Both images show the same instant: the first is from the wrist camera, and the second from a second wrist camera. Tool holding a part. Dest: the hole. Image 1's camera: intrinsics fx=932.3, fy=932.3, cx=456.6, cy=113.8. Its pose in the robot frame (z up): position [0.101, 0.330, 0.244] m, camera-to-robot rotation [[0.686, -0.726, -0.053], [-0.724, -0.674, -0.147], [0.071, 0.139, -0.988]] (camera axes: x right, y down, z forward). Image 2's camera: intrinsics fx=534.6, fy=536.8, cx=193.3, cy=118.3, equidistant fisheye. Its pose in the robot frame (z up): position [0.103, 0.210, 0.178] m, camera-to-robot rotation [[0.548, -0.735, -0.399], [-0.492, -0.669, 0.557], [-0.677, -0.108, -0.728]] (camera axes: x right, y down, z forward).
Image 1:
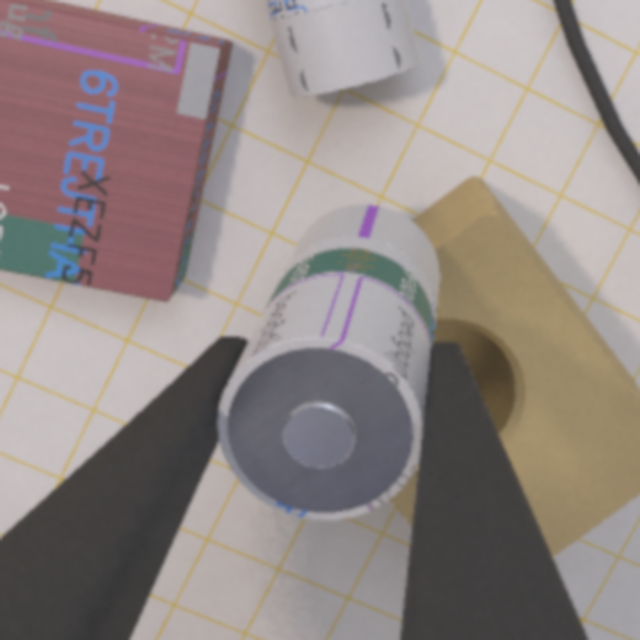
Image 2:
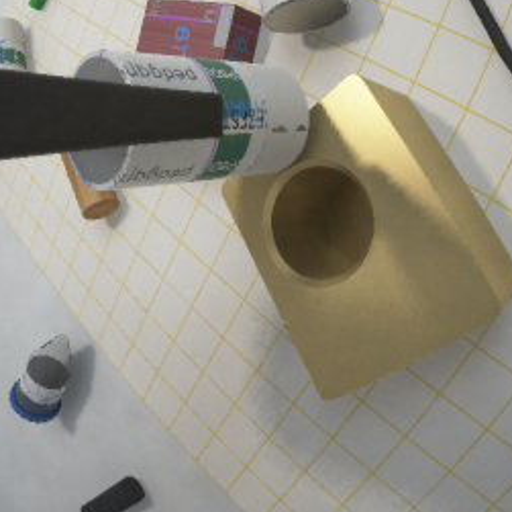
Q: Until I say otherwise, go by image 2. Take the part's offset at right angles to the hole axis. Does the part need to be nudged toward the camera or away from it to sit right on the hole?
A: Toward it
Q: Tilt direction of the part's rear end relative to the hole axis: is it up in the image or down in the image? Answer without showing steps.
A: Down
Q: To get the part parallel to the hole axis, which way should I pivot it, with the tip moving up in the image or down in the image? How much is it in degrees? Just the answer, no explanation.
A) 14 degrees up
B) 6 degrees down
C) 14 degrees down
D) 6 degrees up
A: B
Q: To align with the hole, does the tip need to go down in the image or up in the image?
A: Down
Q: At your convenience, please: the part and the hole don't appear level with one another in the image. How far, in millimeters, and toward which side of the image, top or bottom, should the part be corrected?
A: Toward the bottom, 30 mm
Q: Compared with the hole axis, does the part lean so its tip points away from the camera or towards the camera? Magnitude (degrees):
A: 5 degrees towards
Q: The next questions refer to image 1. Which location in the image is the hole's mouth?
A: (444, 396)
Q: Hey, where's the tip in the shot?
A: (365, 273)
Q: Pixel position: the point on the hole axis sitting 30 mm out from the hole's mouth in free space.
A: (453, 463)
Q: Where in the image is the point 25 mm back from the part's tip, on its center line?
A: (350, 326)
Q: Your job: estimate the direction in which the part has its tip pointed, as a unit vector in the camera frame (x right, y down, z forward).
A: [0.02, -0.25, 0.97]
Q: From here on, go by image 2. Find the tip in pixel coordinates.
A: (266, 119)
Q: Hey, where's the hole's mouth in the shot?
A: (315, 223)
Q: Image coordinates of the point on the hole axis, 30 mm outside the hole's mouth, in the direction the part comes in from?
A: (254, 229)
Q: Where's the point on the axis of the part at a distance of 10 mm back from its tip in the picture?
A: (244, 119)
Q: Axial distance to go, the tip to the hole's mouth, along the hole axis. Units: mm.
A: 2 mm
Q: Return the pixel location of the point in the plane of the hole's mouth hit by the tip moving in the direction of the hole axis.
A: (270, 119)
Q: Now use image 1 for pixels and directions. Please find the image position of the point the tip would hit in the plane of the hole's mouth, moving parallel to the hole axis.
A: (365, 270)
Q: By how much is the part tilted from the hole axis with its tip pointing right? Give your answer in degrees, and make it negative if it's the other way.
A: 6
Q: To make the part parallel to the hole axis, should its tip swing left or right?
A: Left
